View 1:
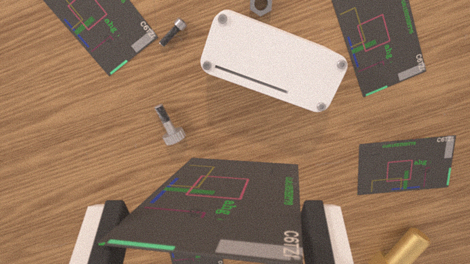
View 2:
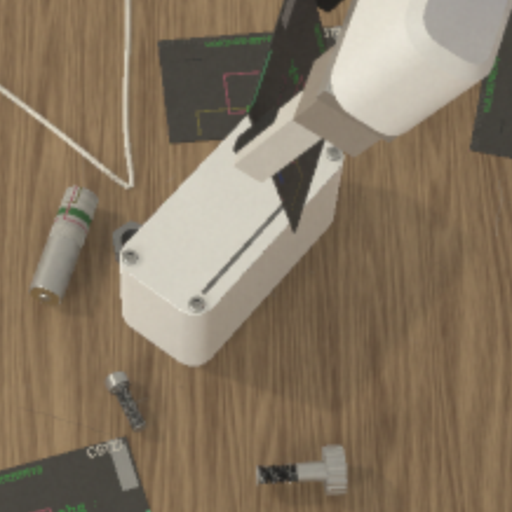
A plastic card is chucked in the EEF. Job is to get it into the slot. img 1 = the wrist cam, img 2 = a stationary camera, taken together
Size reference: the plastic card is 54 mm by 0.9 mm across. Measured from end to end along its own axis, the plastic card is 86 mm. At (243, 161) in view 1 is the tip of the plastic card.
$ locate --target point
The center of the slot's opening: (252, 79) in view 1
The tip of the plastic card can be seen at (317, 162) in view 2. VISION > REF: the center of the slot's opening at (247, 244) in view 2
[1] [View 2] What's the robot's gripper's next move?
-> Tilt the plastic card's tail end 12 degrees right and 8 degrees farther from the camera, pivoting on its leading end. Twist it 20 degrees clockwise, as seen from its tail end. Shift the plastic card 21.5 mm left and 12.2 mm farther from the camera. Then guide it straight in.
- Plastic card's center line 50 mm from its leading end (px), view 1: (223, 199)
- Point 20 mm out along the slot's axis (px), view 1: (253, 86)
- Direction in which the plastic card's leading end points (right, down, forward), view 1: [0.17, -0.19, 0.97]
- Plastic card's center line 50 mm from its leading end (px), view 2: (293, 90)
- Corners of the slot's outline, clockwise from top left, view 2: (288, 196), (292, 199), (205, 294), (200, 291)
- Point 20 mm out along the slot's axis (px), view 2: (249, 217)
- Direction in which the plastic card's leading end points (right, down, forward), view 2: [0.22, 0.32, 0.92]
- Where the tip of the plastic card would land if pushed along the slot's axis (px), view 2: (299, 278)
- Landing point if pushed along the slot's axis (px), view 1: (241, 111)
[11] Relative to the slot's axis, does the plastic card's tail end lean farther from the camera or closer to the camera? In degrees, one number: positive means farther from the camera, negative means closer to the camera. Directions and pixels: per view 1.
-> -12
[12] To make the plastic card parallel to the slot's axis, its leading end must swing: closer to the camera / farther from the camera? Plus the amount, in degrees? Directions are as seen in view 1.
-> Closer, 12 degrees
